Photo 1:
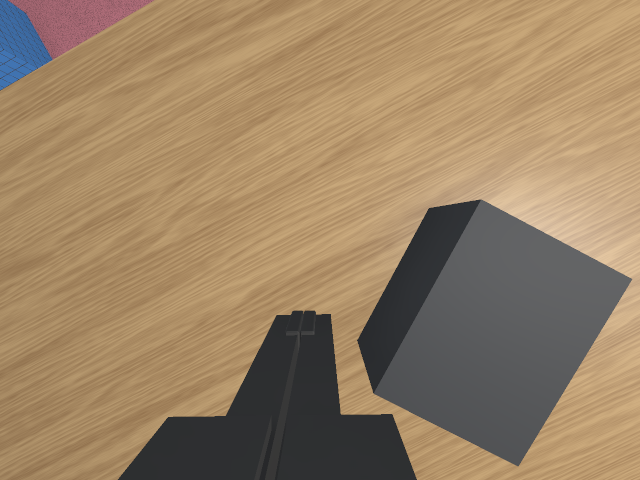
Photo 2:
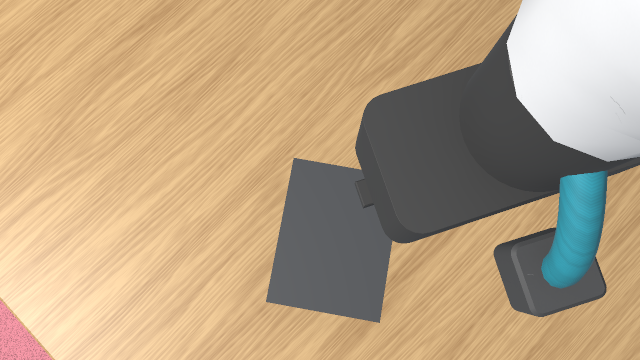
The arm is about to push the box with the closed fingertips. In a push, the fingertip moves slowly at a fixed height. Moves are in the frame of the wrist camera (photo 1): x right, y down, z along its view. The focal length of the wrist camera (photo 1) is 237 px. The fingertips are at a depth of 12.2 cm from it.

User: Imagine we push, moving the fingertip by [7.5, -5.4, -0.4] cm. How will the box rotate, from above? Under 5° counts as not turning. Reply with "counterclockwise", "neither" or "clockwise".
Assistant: clockwise
